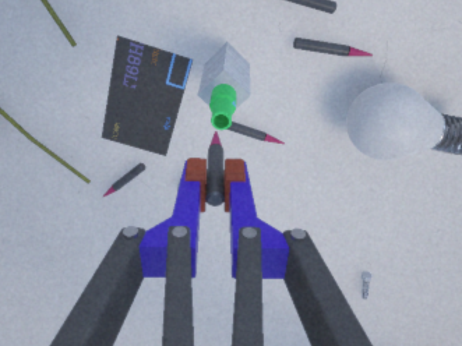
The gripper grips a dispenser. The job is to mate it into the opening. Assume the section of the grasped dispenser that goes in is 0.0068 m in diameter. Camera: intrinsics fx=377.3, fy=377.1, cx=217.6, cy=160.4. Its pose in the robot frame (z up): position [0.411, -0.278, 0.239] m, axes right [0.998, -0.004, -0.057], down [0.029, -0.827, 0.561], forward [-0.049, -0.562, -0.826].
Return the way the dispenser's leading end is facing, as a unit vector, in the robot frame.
[-0.05, 0.00, -1.00]
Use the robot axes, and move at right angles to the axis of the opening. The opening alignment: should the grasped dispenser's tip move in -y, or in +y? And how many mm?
+y, 2.0 mm
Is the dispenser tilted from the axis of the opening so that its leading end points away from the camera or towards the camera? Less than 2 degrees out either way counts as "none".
none
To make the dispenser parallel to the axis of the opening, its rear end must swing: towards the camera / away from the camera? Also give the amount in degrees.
0 degrees
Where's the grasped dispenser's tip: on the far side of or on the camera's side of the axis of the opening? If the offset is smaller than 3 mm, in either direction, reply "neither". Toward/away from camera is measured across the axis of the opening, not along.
neither
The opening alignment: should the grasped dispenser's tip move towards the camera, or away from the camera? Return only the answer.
towards
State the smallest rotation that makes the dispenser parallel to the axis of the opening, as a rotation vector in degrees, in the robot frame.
[0, -3, 0]
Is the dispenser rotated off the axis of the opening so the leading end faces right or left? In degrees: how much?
left, 3 degrees
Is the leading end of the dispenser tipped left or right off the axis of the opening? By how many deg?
left, 3 degrees
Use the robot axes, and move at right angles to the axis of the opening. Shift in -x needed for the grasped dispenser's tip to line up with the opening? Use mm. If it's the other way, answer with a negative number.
-2.2
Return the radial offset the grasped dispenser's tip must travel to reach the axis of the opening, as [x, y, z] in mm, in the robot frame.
[2.2, 2.0, 0.0]
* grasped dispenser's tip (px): [216, 131]
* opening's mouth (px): [221, 121]
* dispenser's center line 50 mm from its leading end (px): [215, 195]
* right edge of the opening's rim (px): [229, 122]
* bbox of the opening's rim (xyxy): [213, 114, 229, 128]
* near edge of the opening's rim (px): [222, 114]
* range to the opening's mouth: 19.5 cm
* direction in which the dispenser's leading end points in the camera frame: [0.00, -0.56, 0.83]
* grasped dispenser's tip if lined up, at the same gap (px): [220, 128]
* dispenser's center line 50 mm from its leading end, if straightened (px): [208, 195]
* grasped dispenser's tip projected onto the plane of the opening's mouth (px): [216, 124]
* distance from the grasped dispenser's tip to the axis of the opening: 3.0 mm
